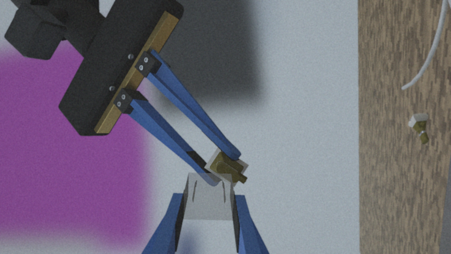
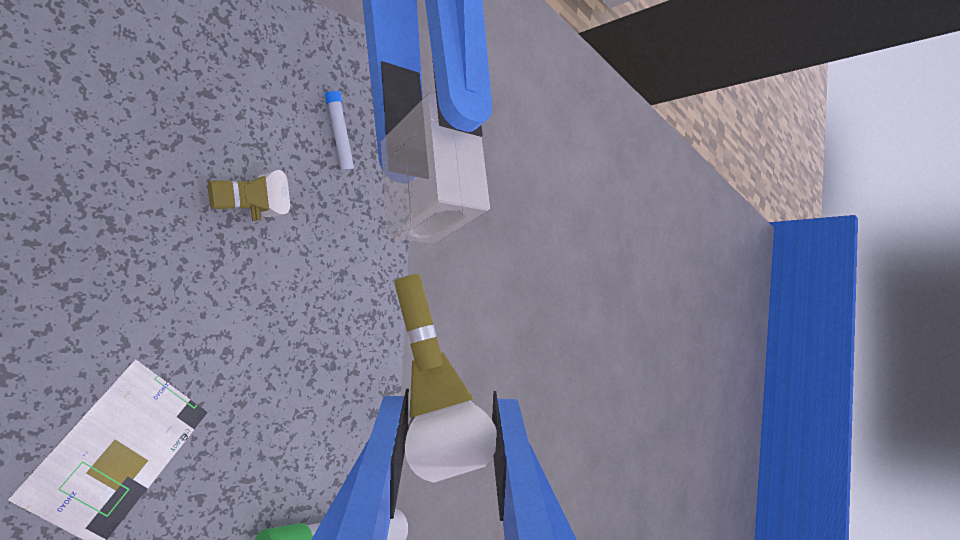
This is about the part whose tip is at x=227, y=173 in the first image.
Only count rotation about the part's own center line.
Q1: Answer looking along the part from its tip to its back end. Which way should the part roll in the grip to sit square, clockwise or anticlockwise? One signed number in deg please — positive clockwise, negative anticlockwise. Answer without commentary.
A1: 3
